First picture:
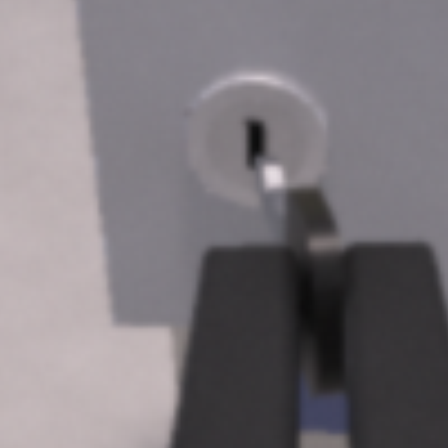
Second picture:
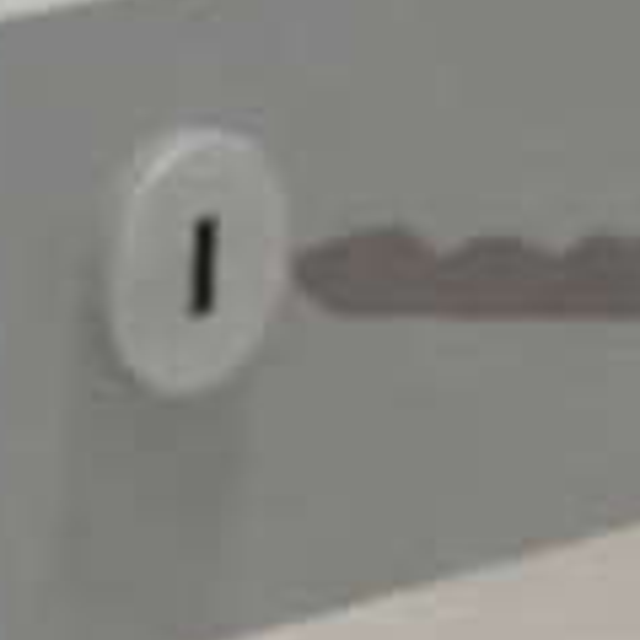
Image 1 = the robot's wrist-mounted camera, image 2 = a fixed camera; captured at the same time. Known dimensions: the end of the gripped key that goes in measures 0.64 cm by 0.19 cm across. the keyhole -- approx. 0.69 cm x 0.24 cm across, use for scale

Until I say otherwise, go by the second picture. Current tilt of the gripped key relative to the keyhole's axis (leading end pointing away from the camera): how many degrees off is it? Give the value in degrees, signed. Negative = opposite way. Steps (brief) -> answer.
If it were straight, the gripped key would be seen about 50° from end-on
It's seen about 61° from end-on
Its rear end leans 61 - 50 = 11° away from the camera, so its leading end points towards the camera
=> -11
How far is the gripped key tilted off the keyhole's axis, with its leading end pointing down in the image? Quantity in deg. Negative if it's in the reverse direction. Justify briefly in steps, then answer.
Leading end at (298, 267)
20 mm back along its center line: (564, 269)
If it were straight, that would be at (524, 328)
The difference has a component of 68.1 px up in the image
At about 15.37 px/mm, that's 68.1 / 15.37 = 4.4 mm
Its rear end leans asin(4.4 / 20) = 13° that way, so its leading end points down in the image
=> +13
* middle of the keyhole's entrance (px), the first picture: (256, 145)
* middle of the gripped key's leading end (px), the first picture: (262, 164)
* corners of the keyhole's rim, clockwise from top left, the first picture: (244, 119), (265, 119), (267, 170), (247, 170)
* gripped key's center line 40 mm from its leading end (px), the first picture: (318, 299)
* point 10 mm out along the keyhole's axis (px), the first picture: (247, 184)
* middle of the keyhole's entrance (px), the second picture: (203, 266)
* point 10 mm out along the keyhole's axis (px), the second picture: (312, 296)
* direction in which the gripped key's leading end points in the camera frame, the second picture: [-0.84, -0.07, 0.54]
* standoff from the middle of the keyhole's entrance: 7.2 mm
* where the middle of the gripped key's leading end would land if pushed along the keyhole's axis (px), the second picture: (219, 245)
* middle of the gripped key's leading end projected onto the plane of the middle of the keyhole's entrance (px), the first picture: (268, 136)
